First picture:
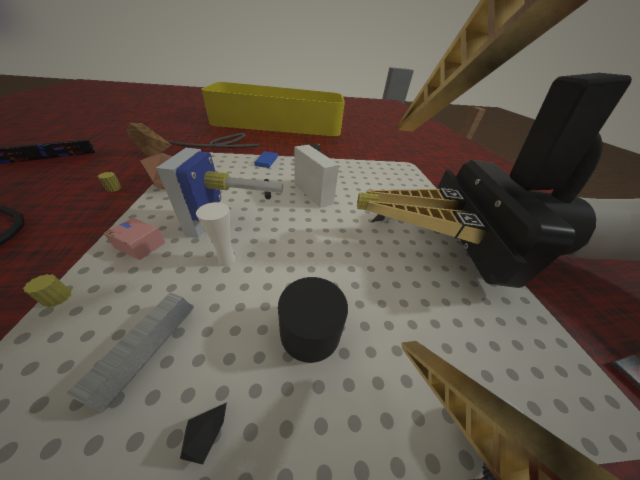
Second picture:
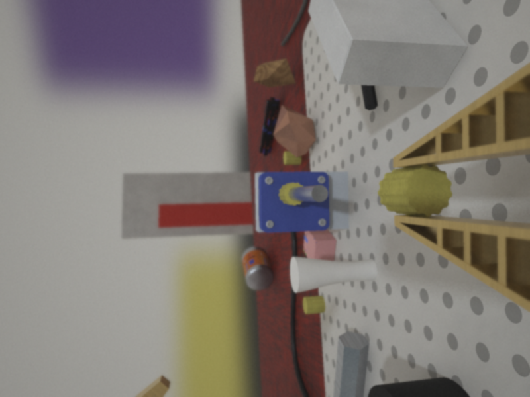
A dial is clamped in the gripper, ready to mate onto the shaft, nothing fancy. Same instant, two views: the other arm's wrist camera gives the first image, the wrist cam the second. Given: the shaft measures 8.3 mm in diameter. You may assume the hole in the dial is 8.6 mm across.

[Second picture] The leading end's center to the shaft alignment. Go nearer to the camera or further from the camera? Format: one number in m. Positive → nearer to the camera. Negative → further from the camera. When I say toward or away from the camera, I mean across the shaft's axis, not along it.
0.0040
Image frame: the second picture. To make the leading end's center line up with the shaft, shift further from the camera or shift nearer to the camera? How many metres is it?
nearer, 0.0040 m
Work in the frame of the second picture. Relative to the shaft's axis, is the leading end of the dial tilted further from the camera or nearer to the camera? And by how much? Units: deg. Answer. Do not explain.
0°
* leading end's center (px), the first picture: (358, 200)
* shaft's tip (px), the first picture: (282, 188)
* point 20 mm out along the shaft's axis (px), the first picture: (306, 190)
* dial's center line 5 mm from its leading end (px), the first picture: (364, 201)
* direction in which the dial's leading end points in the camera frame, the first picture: [-0.99, -0.11, 0.01]
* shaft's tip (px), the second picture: (319, 193)
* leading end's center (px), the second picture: (398, 191)
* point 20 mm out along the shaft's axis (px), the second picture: (334, 193)
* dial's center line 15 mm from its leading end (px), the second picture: (428, 190)
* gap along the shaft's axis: 0.0644 m
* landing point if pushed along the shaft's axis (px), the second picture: (327, 192)
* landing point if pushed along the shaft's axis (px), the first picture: (282, 192)
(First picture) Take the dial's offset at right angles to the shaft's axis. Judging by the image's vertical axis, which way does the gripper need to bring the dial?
Up
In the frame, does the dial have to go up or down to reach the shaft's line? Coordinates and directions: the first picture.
It has to go up in the frame.
